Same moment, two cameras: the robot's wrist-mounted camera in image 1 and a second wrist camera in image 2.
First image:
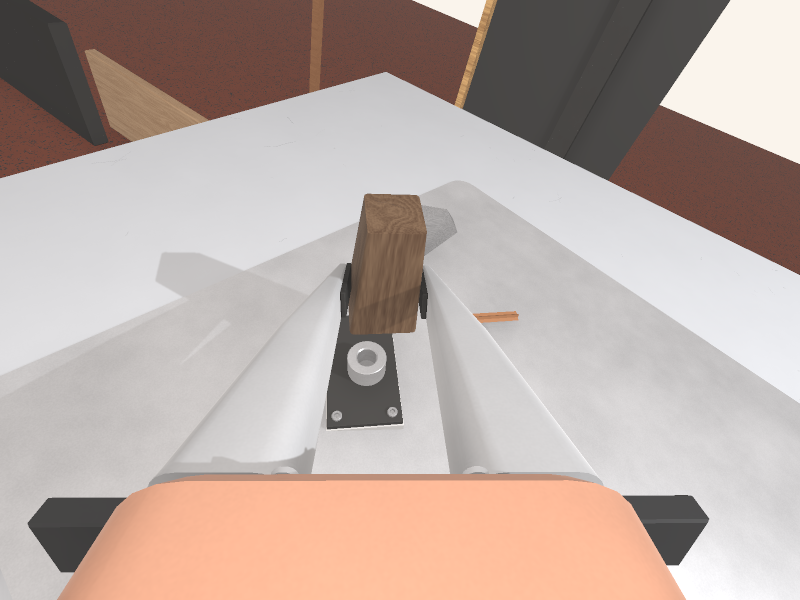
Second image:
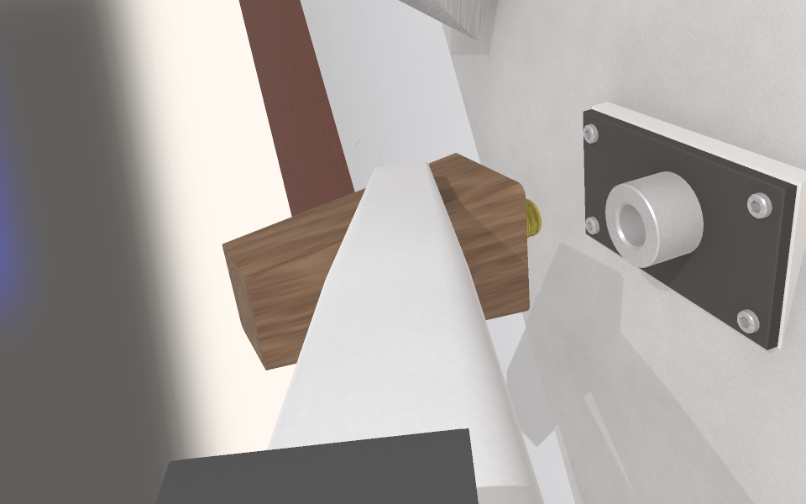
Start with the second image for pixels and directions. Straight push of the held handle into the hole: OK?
Not yet. Tilt the held handle's back end 5° to the far side, pivoting on its tip. Shift the held handle 9.8 mm toward the bottom of the picture and 4.3 mm to the near side. Then slide it straight in.
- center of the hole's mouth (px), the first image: (366, 356)
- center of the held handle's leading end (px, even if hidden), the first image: (378, 319)
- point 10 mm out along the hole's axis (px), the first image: (367, 347)
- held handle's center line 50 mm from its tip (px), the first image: (387, 257)
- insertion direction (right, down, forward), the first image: [-0.08, 0.65, 0.75]
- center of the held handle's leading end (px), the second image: (531, 216)
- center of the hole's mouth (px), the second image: (630, 226)
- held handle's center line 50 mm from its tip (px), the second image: (352, 272)
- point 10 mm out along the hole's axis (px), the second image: (596, 236)
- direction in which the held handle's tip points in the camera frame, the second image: [0.90, -0.28, 0.35]
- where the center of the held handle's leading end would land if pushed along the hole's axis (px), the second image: (610, 193)
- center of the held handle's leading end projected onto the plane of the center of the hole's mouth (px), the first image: (376, 344)
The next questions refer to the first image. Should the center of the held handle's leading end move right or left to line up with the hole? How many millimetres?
left, 5.4 mm
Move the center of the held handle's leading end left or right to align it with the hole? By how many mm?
left, 5.4 mm
